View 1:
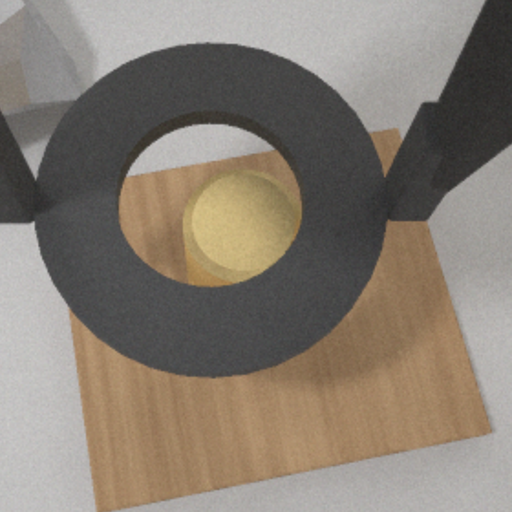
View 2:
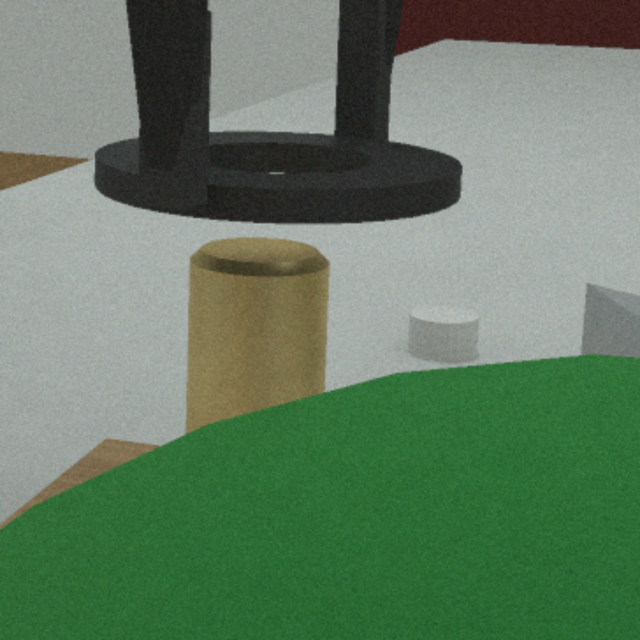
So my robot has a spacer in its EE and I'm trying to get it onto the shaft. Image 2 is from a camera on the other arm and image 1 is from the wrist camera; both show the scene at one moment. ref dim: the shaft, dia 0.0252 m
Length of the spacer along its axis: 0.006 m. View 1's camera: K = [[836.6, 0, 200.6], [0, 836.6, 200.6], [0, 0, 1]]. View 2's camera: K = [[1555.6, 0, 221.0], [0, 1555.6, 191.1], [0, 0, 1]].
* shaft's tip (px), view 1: (243, 221)
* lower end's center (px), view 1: (210, 206)
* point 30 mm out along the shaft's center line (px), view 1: (249, 162)
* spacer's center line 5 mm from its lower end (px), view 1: (210, 196)
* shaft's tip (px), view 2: (260, 249)
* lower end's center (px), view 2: (276, 188)
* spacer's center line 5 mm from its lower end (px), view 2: (277, 161)
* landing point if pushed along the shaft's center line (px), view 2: (275, 242)
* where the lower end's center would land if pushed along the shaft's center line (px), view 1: (210, 223)
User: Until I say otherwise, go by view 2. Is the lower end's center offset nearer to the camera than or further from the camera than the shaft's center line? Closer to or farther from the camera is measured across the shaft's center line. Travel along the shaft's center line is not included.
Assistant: further
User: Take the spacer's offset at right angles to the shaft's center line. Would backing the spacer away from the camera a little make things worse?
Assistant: Yes
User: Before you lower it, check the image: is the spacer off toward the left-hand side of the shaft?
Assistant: No
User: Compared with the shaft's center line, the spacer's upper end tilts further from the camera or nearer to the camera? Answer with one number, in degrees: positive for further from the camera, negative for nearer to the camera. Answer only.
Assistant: 0
